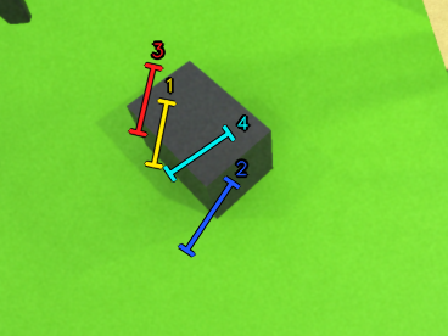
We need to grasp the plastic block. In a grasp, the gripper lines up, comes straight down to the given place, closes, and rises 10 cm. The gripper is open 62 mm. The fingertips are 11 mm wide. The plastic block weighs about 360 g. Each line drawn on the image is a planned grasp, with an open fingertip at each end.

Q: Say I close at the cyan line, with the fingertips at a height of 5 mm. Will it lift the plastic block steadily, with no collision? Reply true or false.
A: false
